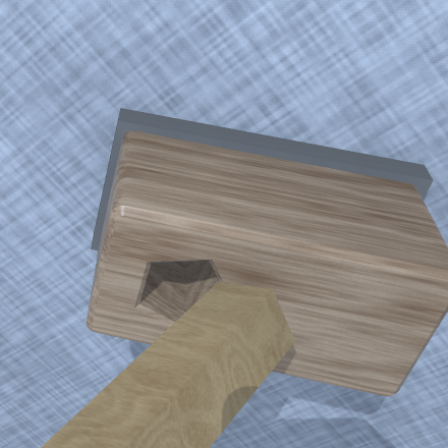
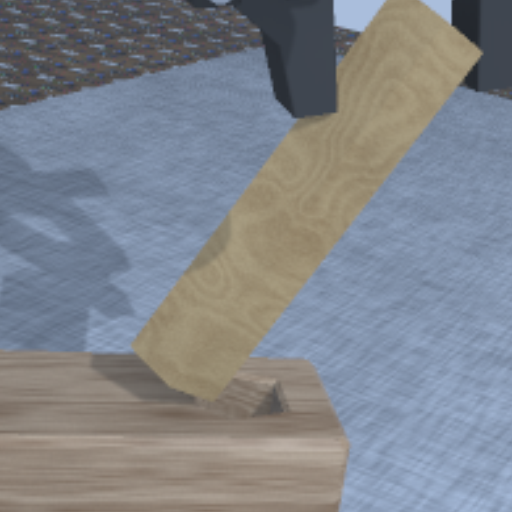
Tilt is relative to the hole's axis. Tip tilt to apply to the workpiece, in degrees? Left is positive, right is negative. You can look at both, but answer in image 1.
+29°

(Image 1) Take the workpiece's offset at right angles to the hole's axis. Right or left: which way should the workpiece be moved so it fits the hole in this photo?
left

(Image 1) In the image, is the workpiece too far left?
No

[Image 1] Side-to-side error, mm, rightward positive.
13.7 mm

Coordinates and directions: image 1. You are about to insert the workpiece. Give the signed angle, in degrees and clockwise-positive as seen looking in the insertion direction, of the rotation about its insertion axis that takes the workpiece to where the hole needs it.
+6°

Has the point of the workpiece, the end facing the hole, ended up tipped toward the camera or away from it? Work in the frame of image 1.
Away from it
